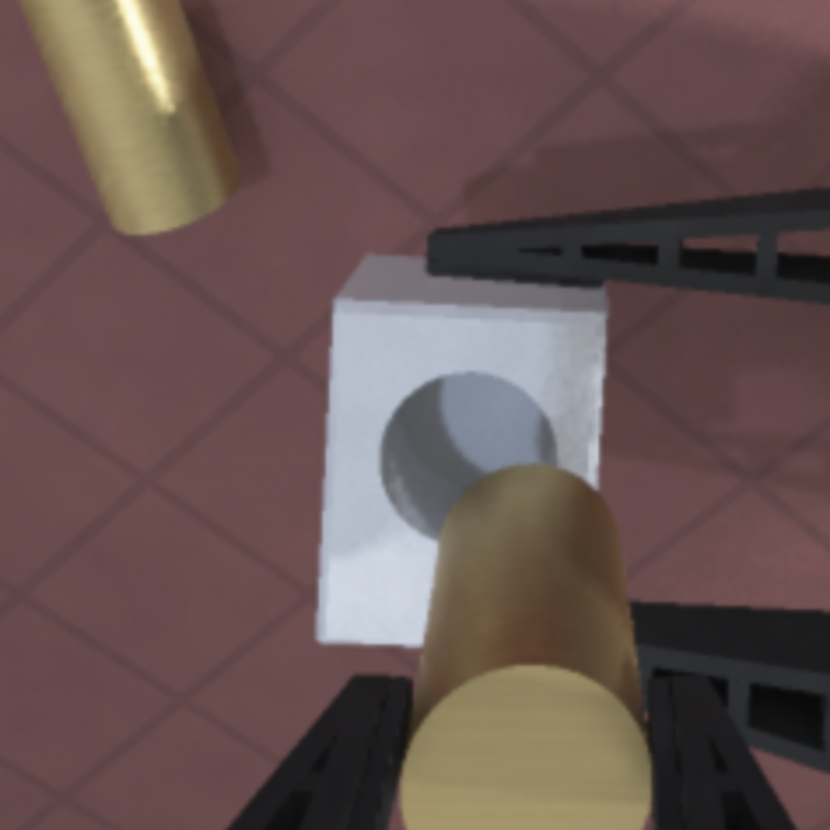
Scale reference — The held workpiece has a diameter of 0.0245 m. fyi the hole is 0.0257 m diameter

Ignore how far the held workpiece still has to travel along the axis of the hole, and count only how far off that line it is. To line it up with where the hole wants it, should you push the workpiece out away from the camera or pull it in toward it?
Pull in
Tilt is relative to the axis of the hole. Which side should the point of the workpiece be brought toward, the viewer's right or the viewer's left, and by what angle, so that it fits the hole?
The viewer's right, 3°
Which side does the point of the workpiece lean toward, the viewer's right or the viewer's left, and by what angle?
The viewer's left, 3°
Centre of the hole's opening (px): [468, 459]
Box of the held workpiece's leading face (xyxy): [438, 463, 620, 641]
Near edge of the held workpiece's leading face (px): [545, 464]
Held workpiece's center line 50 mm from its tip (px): [527, 771]
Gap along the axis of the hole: 14 mm
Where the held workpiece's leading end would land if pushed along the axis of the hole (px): [534, 509]
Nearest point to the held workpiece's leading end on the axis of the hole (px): [458, 499]
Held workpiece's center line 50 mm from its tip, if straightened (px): [505, 771]
